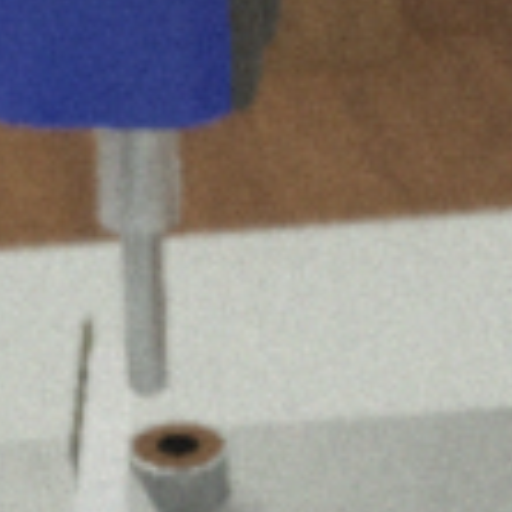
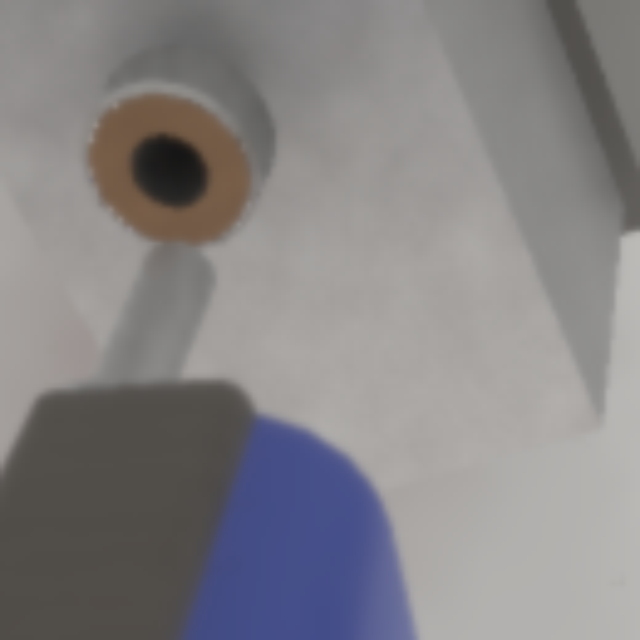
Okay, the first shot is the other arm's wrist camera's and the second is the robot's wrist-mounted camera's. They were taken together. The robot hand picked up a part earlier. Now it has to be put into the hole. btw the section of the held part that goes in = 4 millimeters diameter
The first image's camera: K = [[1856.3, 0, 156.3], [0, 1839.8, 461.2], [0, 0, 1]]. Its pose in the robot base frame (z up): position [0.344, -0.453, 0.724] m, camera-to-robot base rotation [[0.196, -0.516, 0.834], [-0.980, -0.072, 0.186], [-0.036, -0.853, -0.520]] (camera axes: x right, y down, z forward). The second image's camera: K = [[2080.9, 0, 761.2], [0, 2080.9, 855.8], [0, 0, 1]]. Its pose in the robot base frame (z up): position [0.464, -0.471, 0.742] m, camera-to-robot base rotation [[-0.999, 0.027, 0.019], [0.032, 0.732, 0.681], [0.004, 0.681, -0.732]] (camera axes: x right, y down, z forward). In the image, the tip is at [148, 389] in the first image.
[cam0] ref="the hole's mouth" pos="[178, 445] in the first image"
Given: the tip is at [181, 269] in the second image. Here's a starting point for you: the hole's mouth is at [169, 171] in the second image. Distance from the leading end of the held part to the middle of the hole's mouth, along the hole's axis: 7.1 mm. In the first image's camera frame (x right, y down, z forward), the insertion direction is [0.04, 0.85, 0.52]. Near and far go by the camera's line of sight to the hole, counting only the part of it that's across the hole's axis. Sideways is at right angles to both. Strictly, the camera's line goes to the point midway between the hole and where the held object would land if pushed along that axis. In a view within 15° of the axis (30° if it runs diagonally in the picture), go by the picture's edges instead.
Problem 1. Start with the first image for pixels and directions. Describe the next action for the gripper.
Move the part 2.7 mm right and 1.0 mm away from the camera. Then guide it straight in.
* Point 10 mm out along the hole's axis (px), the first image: [175, 356]
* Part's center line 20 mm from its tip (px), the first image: [139, 199]
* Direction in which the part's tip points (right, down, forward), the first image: [0.04, 0.85, 0.52]
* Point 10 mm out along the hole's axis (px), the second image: [131, 254]
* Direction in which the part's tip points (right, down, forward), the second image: [0.00, -0.68, 0.73]
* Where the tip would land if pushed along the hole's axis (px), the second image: [206, 211]
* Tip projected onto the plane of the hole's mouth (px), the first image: [150, 451]
